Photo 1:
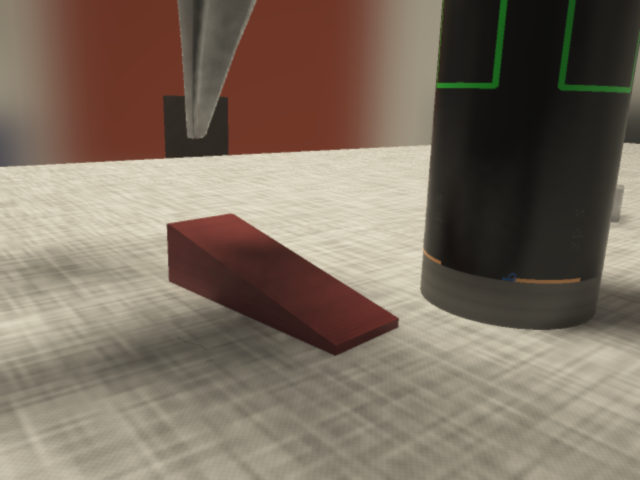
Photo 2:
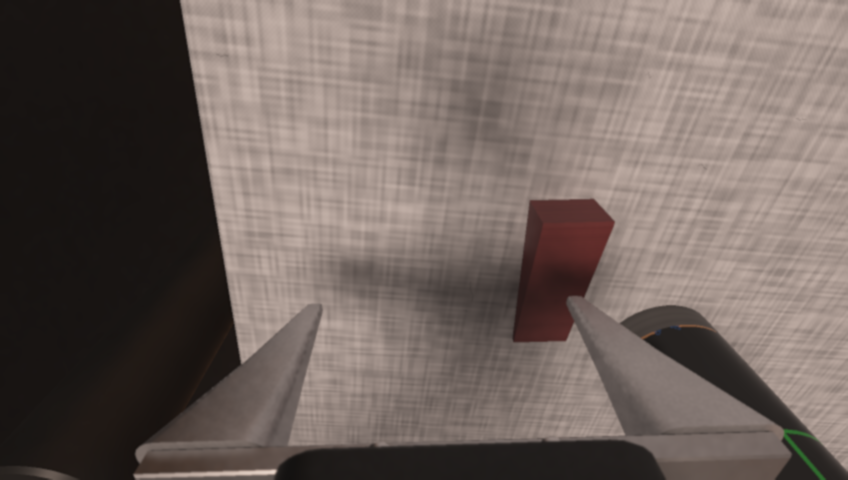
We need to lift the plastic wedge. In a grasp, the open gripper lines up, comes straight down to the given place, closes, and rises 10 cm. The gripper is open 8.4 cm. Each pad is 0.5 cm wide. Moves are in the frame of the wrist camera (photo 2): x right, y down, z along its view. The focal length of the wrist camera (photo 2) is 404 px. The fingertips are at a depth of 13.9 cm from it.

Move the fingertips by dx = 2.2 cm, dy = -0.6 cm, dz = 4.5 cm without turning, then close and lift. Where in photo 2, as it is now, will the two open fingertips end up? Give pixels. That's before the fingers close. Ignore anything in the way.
(396, 276) and (580, 271)

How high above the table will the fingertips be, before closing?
1.1 cm

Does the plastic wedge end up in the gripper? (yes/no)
no

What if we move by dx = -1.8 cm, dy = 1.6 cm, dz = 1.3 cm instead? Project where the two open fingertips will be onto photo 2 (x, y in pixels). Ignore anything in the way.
(283, 344) and (506, 337)

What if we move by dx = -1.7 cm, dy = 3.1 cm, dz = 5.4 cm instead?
(316, 352) and (492, 347)

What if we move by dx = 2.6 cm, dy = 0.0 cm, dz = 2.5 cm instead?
(402, 297) and (609, 291)

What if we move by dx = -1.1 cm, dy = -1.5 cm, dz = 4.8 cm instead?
(324, 257) and (505, 253)

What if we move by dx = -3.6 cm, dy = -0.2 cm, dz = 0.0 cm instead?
(217, 301) and (462, 295)

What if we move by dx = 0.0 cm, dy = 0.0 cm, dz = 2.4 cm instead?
(337, 297) and (545, 291)

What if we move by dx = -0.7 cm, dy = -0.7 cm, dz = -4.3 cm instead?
(247, 307) and (601, 297)
